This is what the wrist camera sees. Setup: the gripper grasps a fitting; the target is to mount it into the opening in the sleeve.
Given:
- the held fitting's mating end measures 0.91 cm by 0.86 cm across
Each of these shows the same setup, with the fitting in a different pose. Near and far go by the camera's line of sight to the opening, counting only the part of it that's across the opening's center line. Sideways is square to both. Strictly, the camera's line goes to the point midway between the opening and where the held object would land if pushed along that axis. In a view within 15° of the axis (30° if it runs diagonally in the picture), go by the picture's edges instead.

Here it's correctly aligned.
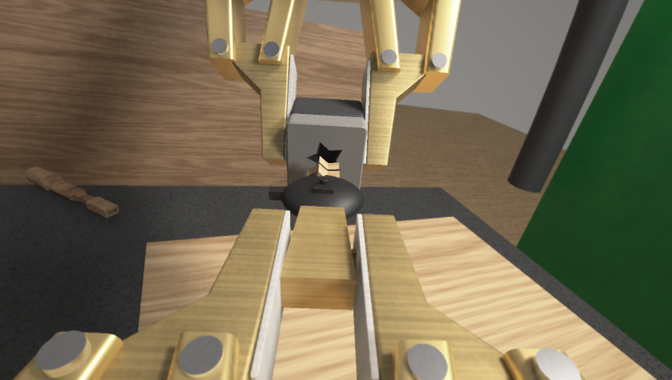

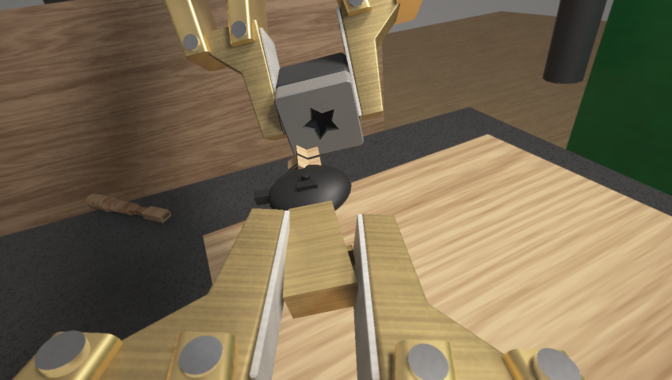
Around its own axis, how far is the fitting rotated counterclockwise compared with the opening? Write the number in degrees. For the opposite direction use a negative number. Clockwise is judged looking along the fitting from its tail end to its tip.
-5
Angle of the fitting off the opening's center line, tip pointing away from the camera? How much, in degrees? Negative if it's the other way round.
-1
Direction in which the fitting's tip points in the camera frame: [-0.14, -0.67, 0.73]

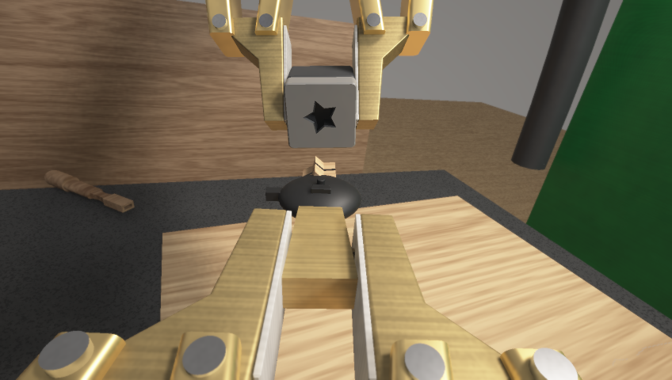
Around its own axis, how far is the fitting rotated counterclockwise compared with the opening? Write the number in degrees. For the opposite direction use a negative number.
-4
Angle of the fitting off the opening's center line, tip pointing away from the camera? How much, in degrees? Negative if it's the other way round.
0
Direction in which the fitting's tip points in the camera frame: [-0.04, -0.55, 0.83]

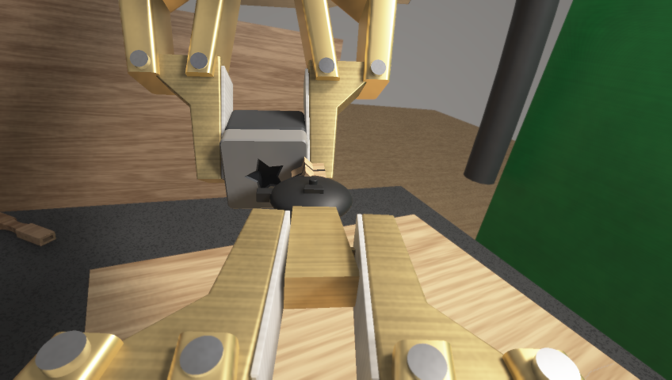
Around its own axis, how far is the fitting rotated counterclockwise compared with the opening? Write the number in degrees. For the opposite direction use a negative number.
-2
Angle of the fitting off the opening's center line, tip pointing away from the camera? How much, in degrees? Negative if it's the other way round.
0
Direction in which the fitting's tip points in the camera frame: [-0.12, -0.54, 0.83]

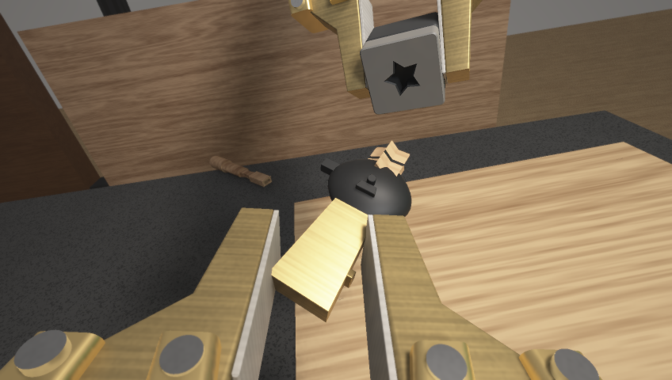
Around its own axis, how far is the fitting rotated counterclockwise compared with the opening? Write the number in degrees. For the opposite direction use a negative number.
-26
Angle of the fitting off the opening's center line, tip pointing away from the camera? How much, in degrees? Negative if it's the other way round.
-11
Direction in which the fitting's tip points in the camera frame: [0.51, -0.68, 0.53]

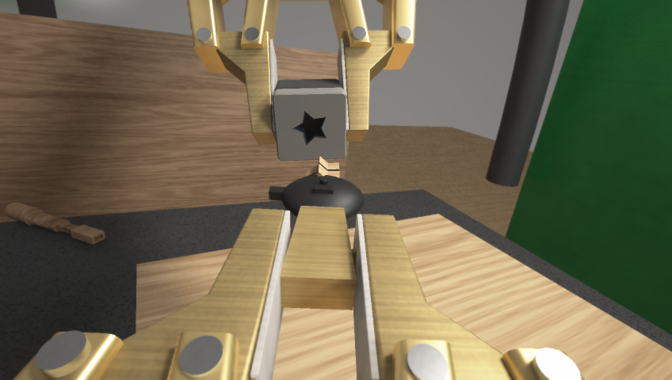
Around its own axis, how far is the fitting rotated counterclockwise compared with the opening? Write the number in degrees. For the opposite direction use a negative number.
-3
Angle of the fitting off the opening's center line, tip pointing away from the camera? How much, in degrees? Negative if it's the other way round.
-4
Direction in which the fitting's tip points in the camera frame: [0.00, -0.55, 0.84]

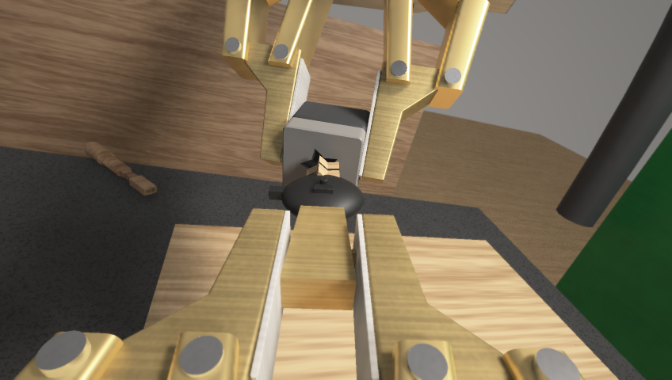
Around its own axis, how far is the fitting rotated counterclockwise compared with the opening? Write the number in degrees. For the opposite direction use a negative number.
2
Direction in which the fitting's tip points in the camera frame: [0.00, -0.56, 0.83]

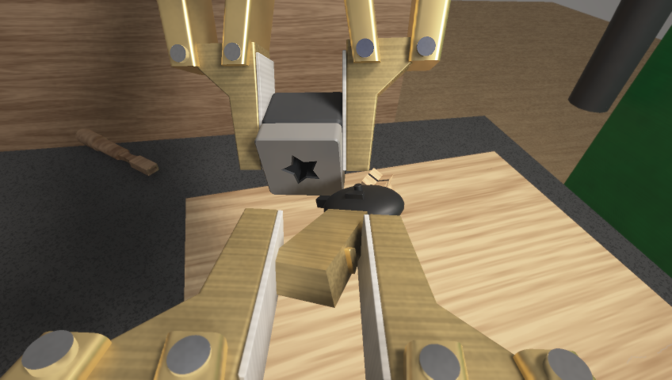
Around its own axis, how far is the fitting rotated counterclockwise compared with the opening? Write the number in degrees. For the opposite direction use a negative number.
13
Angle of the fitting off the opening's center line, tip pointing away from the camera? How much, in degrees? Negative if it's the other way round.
17
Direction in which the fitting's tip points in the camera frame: [0.45, -0.43, 0.79]
